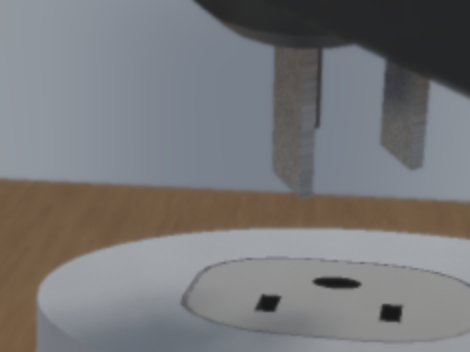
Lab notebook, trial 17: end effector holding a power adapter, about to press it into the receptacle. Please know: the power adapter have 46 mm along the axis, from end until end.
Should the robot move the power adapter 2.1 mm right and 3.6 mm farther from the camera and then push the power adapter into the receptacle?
No. That move goes the wrong way. Swing the power adapter's upper end 19° farther from the camera, pivoting on its leading end. Twist it 33° clockwise, as seen from its upper end. Shift the power adapter 2.1 mm right and 3.6 mm closer to the camera. Then guide it straight in.
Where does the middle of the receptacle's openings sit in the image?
(332, 296)
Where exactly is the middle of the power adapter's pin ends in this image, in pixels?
(323, 150)
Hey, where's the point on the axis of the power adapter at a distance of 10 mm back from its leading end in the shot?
(327, 64)
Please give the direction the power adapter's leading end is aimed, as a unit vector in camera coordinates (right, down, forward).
[0.06, 0.79, 0.61]
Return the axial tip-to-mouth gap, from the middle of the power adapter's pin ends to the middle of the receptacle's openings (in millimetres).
14.9
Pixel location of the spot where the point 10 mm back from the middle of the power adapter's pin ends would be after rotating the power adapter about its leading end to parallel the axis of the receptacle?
(330, 55)
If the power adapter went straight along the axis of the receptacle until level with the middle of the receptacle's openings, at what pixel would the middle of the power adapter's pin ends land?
(313, 286)
